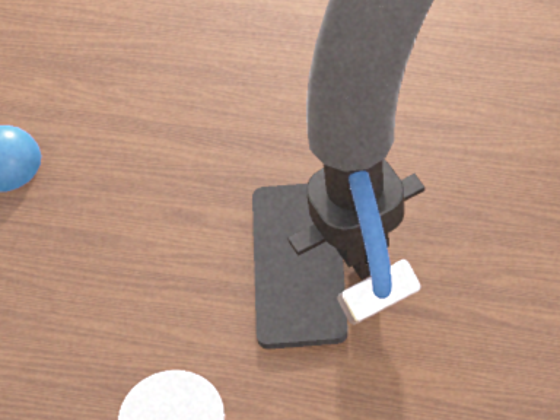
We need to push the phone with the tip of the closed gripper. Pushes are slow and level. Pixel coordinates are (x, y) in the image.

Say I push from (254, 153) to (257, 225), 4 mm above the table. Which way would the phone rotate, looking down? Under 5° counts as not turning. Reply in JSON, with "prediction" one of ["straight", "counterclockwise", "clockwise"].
{"prediction": "counterclockwise"}
